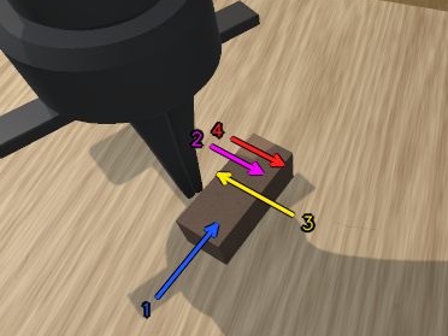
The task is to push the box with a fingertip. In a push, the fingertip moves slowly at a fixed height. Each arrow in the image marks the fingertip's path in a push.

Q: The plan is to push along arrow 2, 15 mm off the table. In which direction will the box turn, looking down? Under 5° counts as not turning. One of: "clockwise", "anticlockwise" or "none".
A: clockwise
